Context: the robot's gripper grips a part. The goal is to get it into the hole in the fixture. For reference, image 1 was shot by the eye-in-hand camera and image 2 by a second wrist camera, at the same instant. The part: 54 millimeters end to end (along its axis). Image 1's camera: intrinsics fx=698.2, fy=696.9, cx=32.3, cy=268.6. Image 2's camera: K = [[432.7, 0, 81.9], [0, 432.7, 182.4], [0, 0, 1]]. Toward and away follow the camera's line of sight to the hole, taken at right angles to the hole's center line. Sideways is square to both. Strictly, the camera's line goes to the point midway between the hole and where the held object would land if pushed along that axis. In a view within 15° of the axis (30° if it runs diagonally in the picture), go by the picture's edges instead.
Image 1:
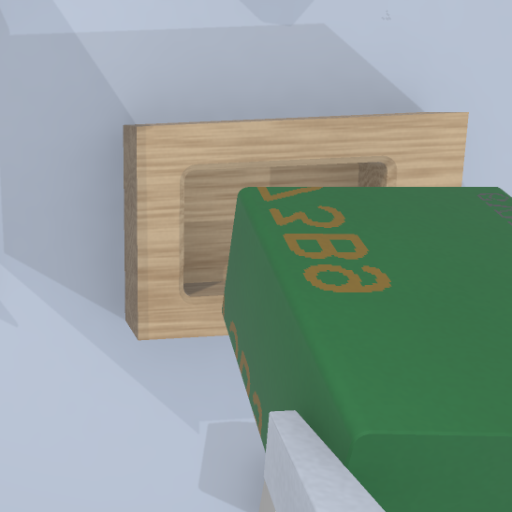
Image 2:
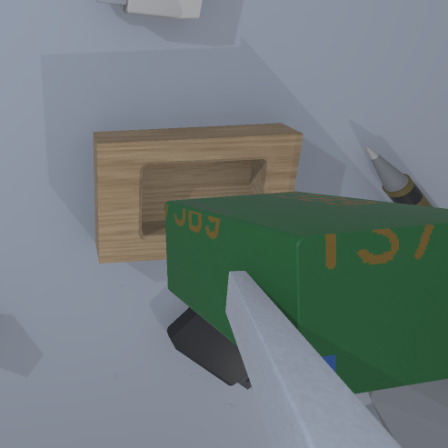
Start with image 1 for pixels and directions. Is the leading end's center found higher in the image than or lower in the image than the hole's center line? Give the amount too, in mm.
higher, 0.5 mm

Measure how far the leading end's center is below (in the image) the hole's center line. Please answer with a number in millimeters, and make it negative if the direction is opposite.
-0.5

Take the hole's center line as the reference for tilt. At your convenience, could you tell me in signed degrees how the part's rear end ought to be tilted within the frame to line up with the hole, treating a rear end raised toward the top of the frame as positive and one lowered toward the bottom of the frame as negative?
+19°

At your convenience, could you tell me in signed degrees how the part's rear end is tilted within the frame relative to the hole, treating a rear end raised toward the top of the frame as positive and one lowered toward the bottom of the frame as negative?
-19°

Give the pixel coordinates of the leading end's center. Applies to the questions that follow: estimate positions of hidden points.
(353, 255)

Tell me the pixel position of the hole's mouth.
(286, 231)

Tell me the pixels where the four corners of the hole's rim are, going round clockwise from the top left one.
(186, 171), (391, 161), (382, 288), (185, 299)

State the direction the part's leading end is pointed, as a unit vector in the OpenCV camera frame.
[0.06, -0.51, 0.86]

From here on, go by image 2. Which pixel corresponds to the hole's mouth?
(204, 200)

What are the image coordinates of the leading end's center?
(235, 240)

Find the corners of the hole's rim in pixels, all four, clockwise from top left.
(143, 166), (269, 160), (260, 231), (142, 238)

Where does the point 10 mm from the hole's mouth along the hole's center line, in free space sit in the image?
(214, 213)

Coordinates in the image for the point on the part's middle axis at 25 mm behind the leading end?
(293, 261)

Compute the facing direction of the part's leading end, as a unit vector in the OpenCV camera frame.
[-0.17, -0.06, 0.98]

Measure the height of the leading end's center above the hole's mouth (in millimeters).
26.6 mm

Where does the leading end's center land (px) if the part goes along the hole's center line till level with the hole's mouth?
(204, 201)

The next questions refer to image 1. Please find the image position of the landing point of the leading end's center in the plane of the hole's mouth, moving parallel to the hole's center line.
(286, 228)

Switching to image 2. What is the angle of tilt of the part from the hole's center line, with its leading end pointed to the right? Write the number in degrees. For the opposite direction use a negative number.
-16

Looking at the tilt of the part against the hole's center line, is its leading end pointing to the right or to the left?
left
